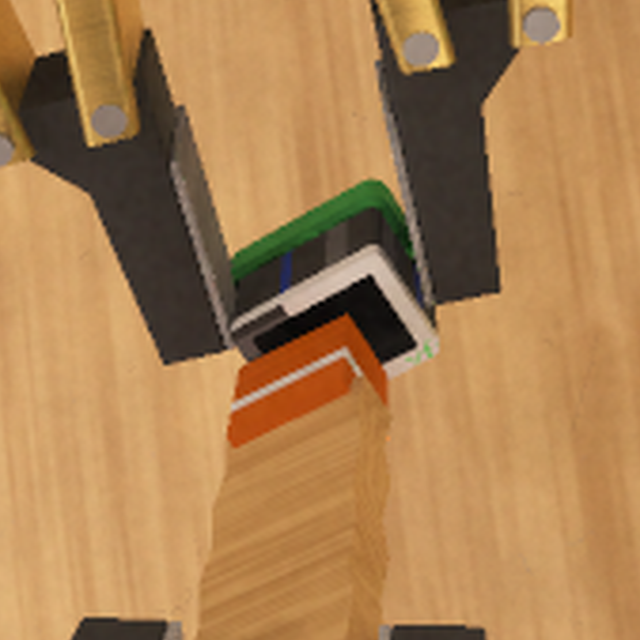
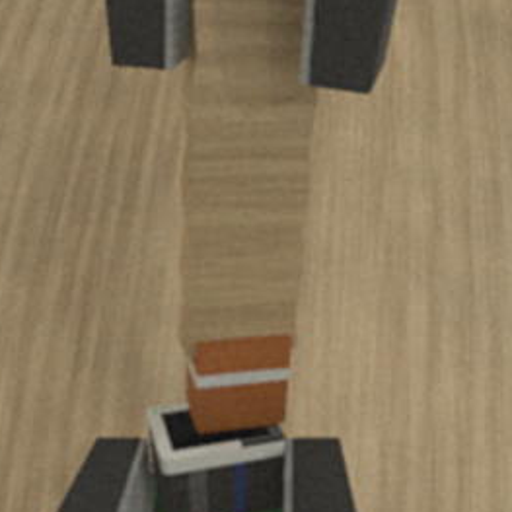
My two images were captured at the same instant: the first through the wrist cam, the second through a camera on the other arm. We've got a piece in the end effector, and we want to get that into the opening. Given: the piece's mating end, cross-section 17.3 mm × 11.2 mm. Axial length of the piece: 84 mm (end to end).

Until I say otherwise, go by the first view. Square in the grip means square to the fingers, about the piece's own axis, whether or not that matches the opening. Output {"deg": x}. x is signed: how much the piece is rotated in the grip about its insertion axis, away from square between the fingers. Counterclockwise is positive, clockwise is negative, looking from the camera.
{"deg": 29}

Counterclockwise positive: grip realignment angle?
-29°

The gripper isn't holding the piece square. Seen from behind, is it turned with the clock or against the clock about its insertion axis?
It's turned against the clock.

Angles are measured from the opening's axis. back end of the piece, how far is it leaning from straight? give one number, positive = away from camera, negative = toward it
+2°

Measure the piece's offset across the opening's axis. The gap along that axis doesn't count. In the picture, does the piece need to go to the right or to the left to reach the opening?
It needs to go to the right.

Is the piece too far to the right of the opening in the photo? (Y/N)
N

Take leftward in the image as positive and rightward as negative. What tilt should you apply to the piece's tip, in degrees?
2°

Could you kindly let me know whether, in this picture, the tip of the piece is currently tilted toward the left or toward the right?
The tip is tilted toward the right.

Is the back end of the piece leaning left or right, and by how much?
Left, 2°

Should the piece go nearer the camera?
Yes

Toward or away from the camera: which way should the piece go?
Toward the camera
